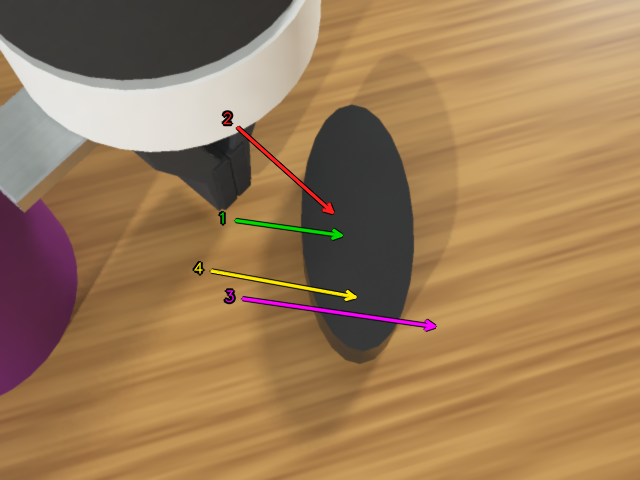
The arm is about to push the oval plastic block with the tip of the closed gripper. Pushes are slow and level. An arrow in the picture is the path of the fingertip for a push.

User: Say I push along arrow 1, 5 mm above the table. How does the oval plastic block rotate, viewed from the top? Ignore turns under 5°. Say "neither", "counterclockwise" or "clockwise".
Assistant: neither
